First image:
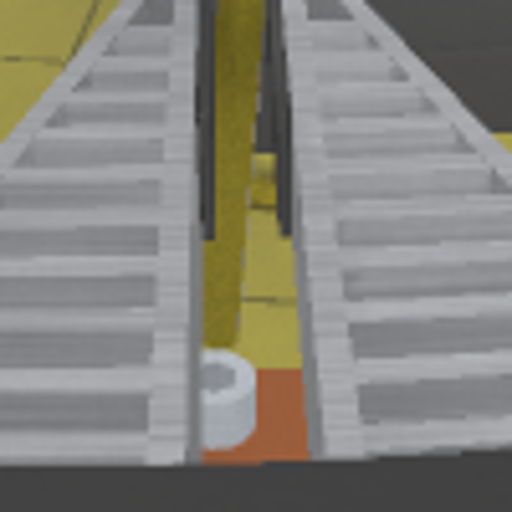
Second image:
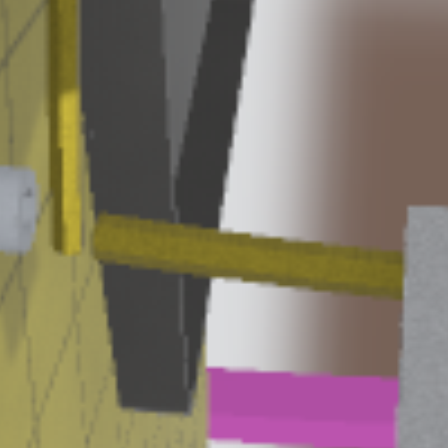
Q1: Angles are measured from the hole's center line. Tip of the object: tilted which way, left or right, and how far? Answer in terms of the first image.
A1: 3.8° to the left

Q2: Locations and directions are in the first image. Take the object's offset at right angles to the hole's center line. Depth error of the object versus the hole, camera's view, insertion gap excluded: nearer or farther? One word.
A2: nearer

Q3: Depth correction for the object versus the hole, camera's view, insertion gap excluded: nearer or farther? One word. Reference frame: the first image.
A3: farther
